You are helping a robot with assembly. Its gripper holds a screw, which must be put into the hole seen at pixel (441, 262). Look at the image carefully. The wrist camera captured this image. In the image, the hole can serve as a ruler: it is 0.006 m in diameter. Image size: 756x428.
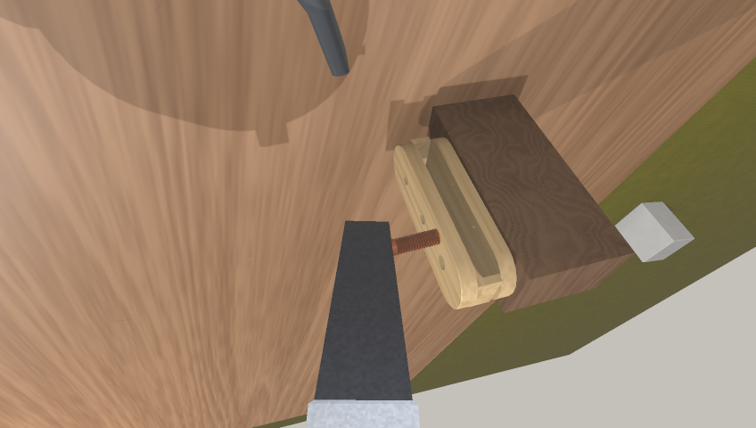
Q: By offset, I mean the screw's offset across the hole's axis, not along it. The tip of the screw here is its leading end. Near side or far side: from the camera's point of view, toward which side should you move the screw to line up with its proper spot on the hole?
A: Far side
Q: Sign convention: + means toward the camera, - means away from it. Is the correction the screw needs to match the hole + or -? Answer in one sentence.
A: The correction is -.
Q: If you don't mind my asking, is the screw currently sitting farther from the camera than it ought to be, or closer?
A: closer
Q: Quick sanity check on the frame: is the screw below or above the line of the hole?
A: Above
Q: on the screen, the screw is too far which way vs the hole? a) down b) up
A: b
